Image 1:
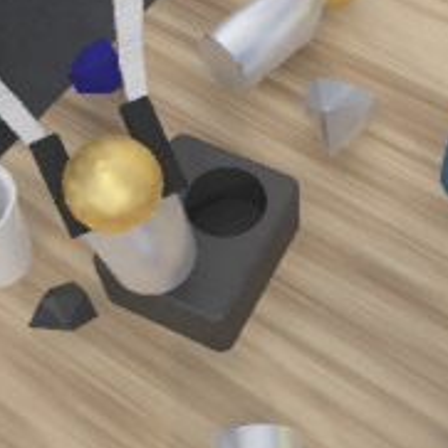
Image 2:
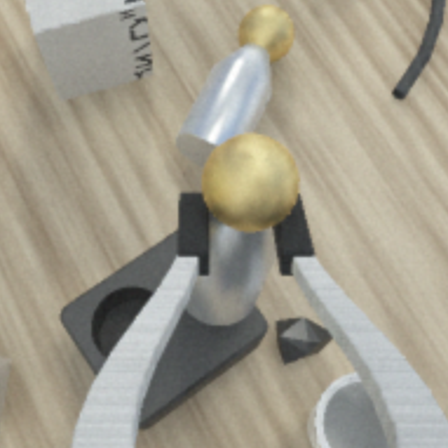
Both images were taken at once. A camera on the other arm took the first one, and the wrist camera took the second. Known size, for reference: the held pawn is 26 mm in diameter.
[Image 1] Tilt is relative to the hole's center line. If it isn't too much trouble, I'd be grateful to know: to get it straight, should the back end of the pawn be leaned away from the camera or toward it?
Away
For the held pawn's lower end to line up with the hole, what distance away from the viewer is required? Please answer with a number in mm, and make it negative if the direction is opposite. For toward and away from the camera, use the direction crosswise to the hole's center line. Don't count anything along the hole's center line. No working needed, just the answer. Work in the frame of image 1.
+17.1
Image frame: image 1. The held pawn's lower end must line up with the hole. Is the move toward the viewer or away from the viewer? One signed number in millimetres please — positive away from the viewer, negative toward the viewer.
+17.1
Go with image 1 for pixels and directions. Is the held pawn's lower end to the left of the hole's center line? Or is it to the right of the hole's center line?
Left
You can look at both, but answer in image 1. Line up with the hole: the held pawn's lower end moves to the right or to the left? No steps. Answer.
Right
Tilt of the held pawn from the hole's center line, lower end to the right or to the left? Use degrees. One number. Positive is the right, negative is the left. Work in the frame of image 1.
+3
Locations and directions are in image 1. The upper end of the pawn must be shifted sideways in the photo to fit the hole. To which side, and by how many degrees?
Right, 3°
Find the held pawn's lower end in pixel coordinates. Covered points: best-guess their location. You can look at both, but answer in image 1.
(152, 252)
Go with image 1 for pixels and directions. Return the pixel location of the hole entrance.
(225, 201)
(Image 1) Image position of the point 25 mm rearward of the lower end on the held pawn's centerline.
(138, 227)
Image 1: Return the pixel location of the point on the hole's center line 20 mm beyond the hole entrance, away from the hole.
(220, 167)
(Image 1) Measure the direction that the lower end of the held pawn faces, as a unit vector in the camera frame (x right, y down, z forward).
[0.02, 0.34, 0.94]
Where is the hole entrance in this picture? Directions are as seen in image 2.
(131, 325)
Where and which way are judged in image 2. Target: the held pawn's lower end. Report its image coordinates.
(217, 287)
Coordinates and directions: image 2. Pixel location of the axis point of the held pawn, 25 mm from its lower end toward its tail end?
(229, 251)
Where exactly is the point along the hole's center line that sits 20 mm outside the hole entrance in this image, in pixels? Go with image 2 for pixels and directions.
(124, 313)
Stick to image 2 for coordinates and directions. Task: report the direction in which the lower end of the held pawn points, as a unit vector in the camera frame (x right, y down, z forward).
[-0.10, 0.50, 0.86]
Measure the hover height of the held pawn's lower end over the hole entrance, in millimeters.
8.7
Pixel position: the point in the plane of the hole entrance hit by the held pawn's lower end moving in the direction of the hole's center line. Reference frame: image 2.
(217, 294)
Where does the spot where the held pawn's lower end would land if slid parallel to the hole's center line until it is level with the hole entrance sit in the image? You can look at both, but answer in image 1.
(156, 265)
